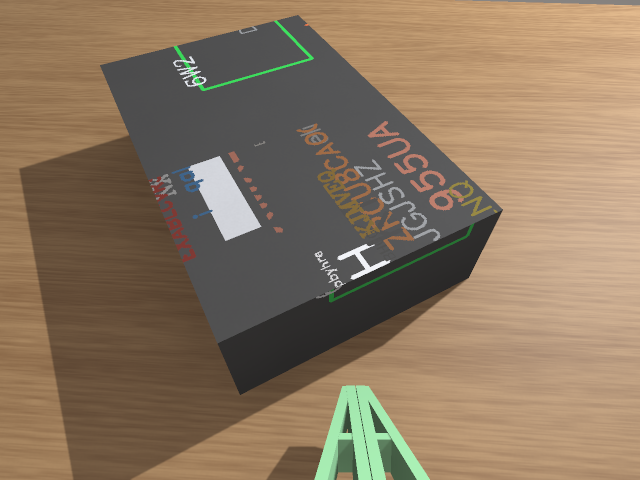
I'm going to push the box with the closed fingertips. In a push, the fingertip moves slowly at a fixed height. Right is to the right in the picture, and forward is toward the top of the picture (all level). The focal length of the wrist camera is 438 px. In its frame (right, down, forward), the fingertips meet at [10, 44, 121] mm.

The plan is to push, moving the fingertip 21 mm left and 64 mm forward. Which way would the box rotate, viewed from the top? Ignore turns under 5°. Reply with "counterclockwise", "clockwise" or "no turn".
no turn
